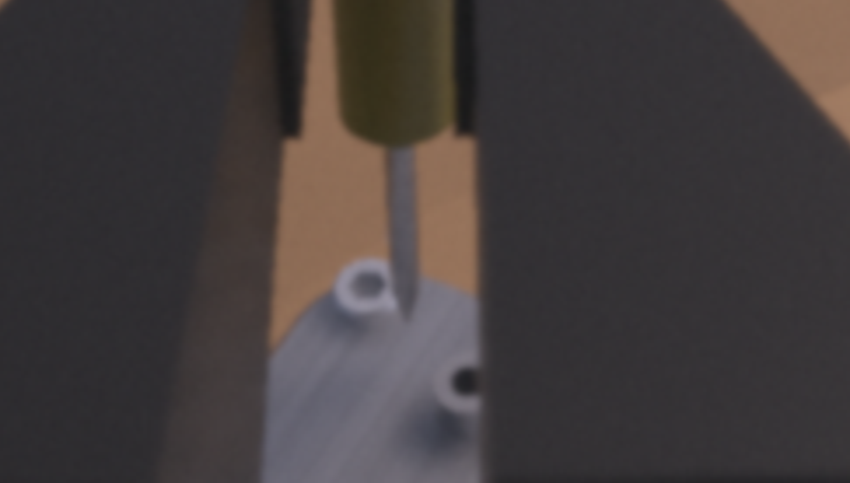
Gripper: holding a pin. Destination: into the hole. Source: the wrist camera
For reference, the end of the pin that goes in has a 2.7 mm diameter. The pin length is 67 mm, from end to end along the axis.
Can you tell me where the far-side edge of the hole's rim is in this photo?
(465, 366)

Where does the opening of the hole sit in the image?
(468, 381)

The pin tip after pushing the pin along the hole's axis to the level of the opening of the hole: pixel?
(407, 323)

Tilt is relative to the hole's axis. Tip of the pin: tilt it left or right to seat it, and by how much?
Right by 3.7°

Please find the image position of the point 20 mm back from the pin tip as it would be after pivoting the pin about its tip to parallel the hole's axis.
(384, 156)

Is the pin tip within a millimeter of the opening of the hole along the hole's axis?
yes

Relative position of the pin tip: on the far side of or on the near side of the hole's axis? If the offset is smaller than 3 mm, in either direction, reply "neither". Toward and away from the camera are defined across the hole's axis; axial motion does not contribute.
far side

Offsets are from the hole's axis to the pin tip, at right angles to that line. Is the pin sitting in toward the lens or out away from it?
out

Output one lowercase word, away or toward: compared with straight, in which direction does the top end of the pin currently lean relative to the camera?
away

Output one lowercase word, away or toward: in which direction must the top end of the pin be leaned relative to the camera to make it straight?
toward

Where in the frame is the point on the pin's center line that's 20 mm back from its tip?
(399, 137)

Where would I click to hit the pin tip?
(407, 322)

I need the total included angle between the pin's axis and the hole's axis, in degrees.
6.6
